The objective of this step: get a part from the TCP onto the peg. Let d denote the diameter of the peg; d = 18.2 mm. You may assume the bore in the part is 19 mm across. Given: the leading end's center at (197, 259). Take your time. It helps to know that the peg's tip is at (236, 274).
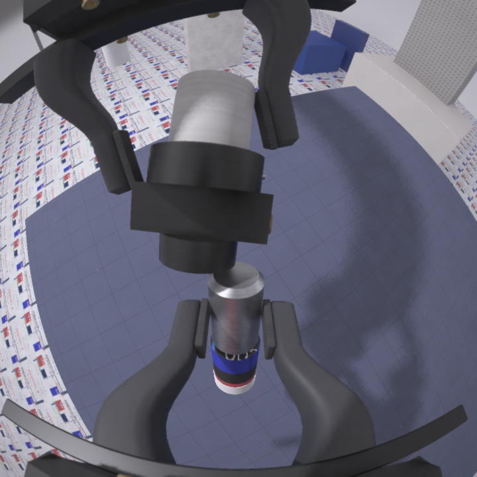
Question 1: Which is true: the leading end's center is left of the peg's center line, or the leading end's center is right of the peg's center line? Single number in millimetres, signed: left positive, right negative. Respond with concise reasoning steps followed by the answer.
Leading end at (197, 259), peg at (236, 274)
Gap along the axis ≈ 4.2 mm
Pushed straight on, it lands at (198, 270)
Its miss has a component of 38.0 px left
Scale that way ≈ 3.19 px/mm
Offset = 38.0 / 3.19 = 11.9 mm
=> 11.9
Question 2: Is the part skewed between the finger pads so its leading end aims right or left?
Left
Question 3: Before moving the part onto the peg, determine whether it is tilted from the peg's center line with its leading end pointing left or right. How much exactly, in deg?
Left, 7°
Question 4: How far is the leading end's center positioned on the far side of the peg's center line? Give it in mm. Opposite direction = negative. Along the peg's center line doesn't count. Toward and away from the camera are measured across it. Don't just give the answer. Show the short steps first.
Leading end at (197, 259), peg at (236, 274)
Gap along the axis ≈ 4.2 mm
Pushed straight on, it lands at (198, 270)
Its miss has a component of 4.8 px away from the camera
Scale that way ≈ 1.88 px/mm
Offset = 4.8 / 1.88 = 2.6 mm
=> 2.6
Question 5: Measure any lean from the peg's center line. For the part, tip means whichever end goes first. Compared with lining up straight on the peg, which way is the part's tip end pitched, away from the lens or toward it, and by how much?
Toward the lens, 15°
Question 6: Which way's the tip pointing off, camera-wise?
Toward the camera.
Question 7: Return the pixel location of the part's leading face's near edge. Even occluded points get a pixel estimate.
(195, 274)
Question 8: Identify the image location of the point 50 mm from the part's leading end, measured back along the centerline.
(215, 97)
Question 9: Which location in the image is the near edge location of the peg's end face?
(238, 288)
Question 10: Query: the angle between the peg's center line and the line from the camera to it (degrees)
53°
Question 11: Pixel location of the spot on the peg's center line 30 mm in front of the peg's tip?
(237, 177)
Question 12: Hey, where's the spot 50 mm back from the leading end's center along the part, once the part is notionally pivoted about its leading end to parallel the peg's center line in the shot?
(189, 84)
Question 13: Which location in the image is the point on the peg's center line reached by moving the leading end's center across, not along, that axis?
(236, 263)
